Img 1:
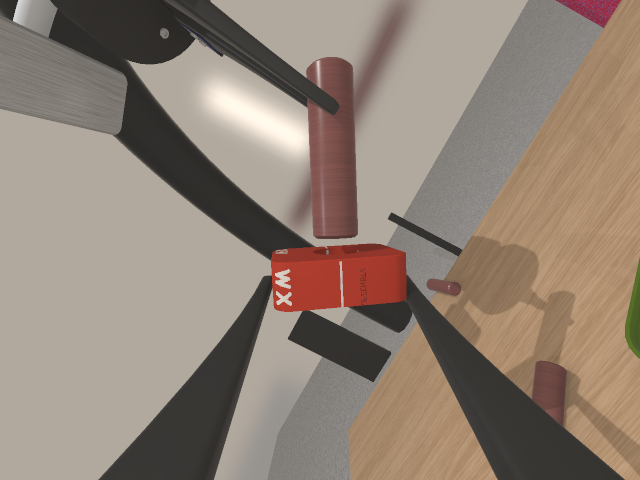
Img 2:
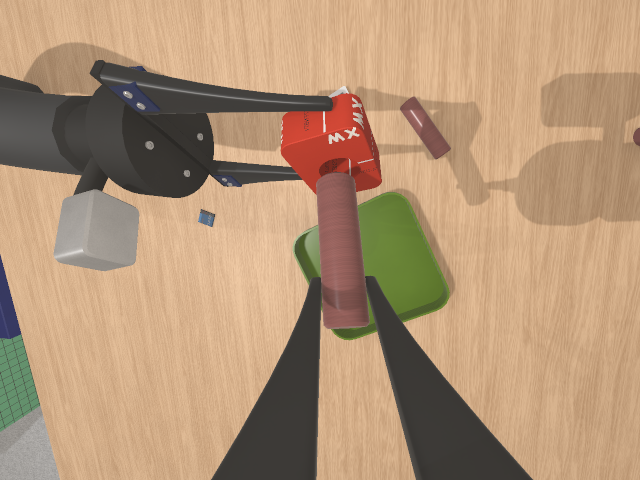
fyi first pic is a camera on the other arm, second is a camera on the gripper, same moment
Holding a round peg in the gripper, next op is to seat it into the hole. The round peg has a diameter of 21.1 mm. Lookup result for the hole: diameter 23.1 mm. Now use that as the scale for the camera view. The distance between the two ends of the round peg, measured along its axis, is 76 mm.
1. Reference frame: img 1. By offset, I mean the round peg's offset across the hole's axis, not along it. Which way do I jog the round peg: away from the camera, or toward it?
away
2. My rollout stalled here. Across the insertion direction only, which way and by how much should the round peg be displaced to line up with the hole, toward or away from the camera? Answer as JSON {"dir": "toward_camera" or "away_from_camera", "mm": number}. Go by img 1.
{"dir": "away_from_camera", "mm": 3}
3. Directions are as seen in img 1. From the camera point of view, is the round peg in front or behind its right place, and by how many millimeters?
In front, 3 mm
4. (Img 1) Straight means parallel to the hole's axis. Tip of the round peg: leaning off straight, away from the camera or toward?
Toward
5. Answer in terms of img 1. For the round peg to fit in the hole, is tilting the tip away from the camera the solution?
Yes
